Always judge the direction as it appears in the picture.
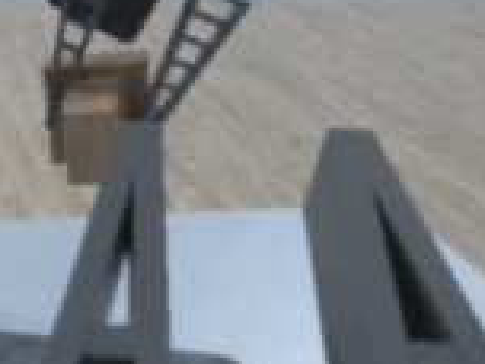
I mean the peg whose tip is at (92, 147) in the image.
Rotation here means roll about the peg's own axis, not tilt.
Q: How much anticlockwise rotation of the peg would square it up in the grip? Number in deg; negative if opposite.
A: -27

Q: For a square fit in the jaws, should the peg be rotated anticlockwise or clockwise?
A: Clockwise
